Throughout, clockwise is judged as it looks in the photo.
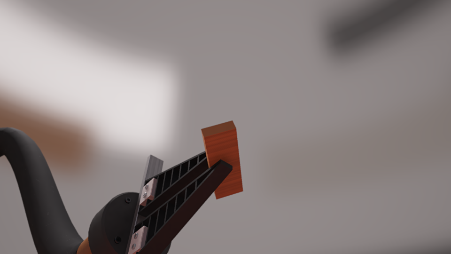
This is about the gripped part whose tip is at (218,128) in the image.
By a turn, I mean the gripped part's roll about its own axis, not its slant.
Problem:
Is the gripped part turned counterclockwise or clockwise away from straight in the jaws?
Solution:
Counterclockwise
